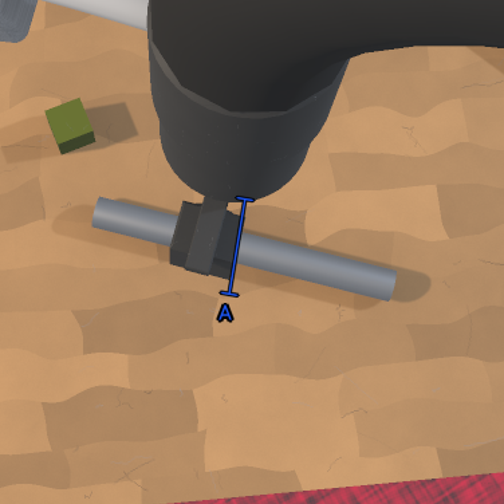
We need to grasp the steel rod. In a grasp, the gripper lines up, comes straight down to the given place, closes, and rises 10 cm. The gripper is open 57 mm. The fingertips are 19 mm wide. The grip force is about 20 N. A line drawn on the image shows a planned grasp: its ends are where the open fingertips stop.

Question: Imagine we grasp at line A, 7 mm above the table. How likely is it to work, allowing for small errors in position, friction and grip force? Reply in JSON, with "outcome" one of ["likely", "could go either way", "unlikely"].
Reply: {"outcome": "likely"}
